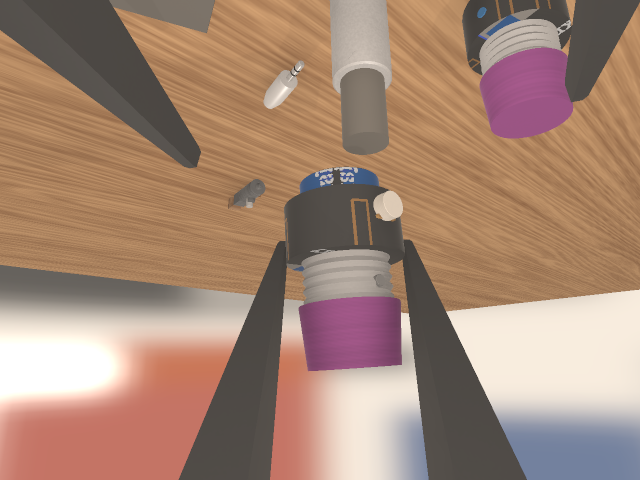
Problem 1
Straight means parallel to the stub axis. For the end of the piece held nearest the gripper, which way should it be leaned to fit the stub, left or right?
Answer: left
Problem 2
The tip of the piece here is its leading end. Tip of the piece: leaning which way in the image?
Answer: Left
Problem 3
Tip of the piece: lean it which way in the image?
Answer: Right
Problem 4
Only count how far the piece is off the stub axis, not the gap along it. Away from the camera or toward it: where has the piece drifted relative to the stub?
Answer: Away from it
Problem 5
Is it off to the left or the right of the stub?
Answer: left
